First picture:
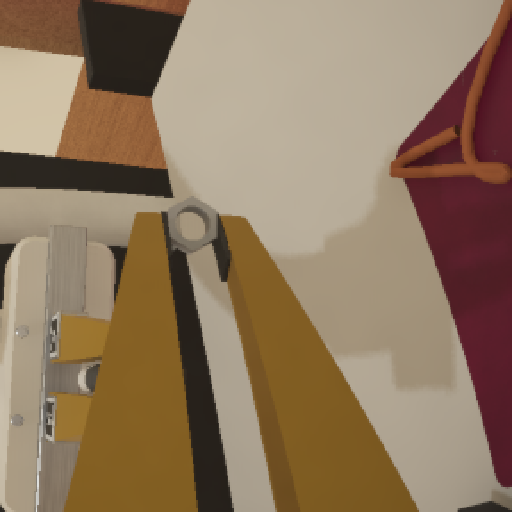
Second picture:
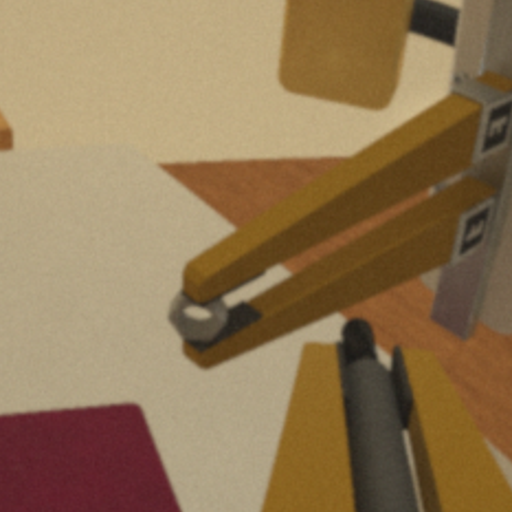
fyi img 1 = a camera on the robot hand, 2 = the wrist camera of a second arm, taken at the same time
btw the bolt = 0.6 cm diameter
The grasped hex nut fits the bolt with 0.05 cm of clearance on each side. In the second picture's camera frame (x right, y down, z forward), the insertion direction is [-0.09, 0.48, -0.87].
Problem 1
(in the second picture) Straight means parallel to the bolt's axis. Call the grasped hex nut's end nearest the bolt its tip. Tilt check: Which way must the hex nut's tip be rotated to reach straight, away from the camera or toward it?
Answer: The tip must be rotated 12° toward the camera.
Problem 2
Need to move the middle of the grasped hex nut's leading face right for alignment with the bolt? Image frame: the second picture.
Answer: Yes
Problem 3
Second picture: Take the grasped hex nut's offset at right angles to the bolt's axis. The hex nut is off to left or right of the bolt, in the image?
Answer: Left
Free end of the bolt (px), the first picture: (174, 375)
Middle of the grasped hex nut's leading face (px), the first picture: (188, 228)
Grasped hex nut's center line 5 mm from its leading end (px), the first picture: (192, 223)
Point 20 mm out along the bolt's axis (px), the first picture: (214, 373)
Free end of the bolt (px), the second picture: (356, 331)
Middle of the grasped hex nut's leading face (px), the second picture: (196, 321)
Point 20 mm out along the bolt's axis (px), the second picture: (348, 285)
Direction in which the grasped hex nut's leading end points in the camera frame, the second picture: [-0.12, 0.65, -0.75]
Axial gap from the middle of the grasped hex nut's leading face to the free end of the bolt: 2.8 mm
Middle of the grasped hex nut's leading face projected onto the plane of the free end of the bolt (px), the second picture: (194, 328)
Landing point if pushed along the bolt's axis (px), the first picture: (184, 231)
